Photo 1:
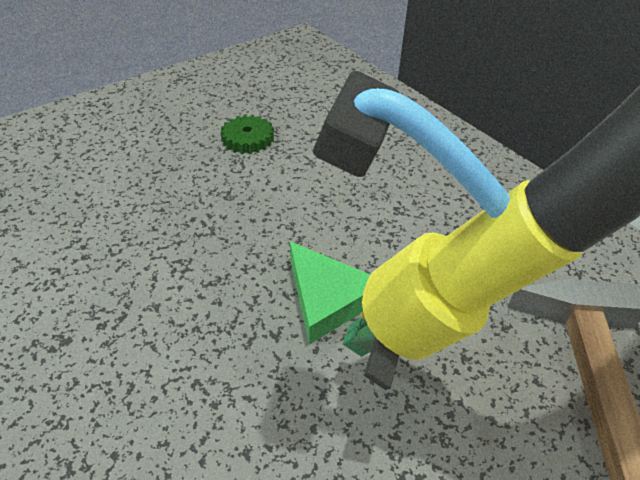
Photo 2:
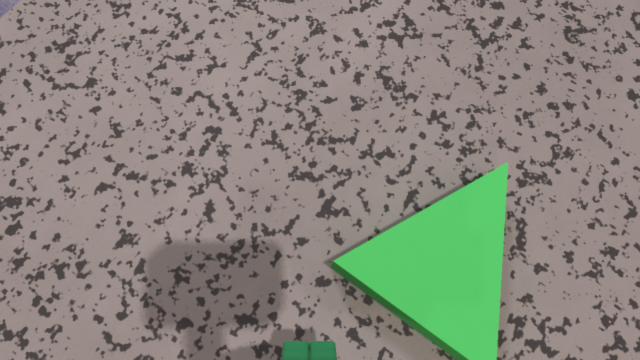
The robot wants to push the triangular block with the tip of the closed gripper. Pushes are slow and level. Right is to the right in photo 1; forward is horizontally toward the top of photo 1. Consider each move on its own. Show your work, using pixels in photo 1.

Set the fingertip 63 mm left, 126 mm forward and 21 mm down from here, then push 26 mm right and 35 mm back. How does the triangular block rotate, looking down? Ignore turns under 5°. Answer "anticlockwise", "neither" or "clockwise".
Center of mass: (327, 290)
Path: (275, 233) to (304, 263)
The line of the push goes through the center of mass.
That leaves almost no lever to turn it.
Answer: neither

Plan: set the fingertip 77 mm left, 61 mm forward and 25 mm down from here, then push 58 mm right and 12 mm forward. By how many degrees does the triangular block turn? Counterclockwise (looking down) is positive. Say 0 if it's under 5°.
Center of mass: (327, 290)
Path: (254, 294) to (326, 283)
Looking along the push, its line passes 8 mm left of the center of mass.
Pushing on the left turns it clockwise.
Answer: -30
